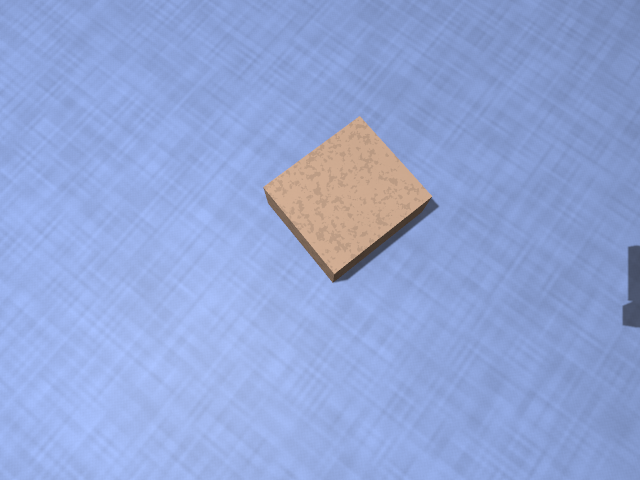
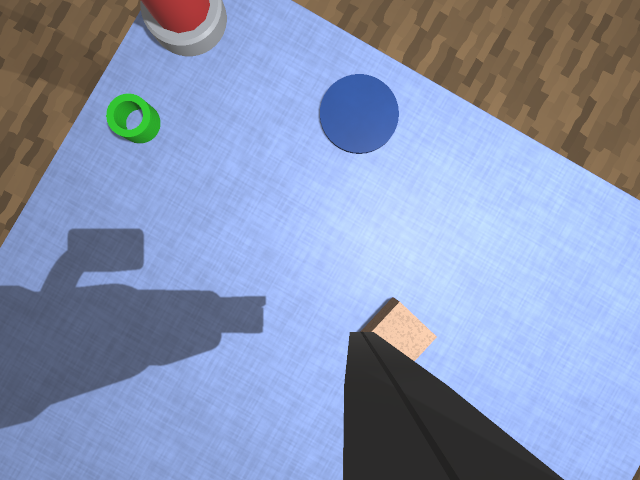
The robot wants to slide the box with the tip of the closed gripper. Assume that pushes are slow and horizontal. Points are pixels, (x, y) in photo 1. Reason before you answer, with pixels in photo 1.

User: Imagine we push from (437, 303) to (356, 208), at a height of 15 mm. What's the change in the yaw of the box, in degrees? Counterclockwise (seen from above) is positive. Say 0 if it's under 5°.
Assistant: Center of mass: (346, 200)
Looking along the push, its line passes 1 mm right of the center of mass.
That leaves almost no lever to turn it.
Answer: 0
